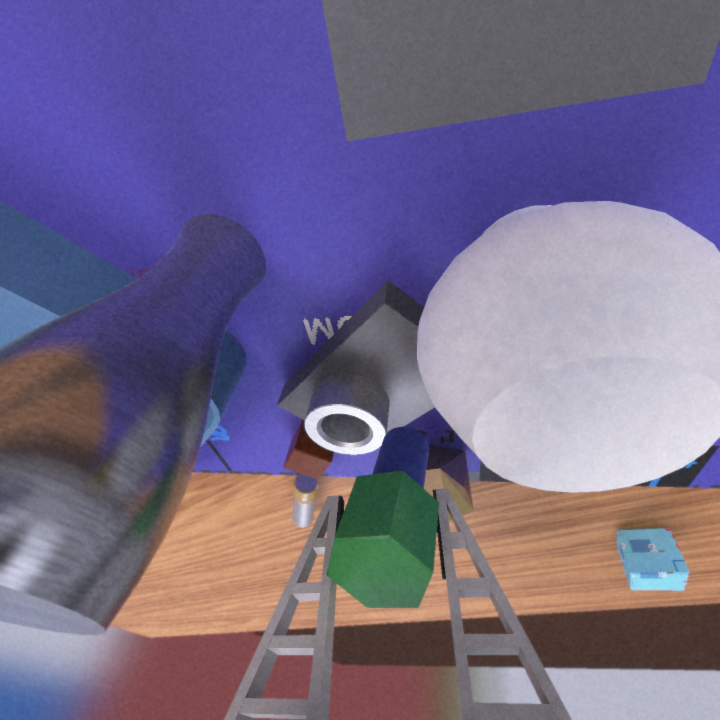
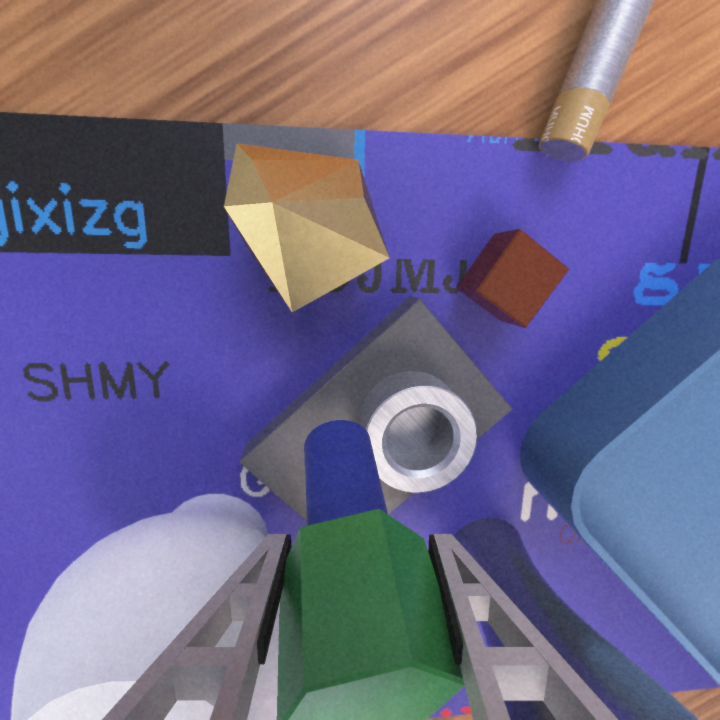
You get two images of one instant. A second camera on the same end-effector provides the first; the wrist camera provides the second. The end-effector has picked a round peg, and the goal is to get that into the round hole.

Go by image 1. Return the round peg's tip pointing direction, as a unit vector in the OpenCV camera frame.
[0.24, -0.41, 0.88]

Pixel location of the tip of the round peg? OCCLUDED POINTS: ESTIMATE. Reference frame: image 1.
(405, 446)

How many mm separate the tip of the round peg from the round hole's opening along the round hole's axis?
5 mm

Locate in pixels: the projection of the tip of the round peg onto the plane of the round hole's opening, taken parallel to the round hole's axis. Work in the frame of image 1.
(406, 435)

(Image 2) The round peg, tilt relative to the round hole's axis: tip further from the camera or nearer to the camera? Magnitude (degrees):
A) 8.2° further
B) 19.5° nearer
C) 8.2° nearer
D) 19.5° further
B

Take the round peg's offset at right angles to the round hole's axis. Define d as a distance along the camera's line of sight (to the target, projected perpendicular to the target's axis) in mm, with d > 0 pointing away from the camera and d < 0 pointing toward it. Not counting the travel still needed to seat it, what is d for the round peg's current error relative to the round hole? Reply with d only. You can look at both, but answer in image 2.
-10

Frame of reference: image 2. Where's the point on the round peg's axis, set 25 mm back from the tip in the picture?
(349, 532)

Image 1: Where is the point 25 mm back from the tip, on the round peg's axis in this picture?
(394, 494)

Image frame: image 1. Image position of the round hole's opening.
(344, 431)

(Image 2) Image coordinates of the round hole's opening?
(421, 441)

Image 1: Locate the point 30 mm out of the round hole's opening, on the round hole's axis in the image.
(330, 505)

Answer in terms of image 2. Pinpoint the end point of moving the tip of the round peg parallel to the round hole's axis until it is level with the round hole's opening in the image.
(336, 437)

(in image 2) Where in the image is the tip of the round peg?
(337, 445)

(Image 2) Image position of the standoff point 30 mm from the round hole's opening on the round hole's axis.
(459, 505)
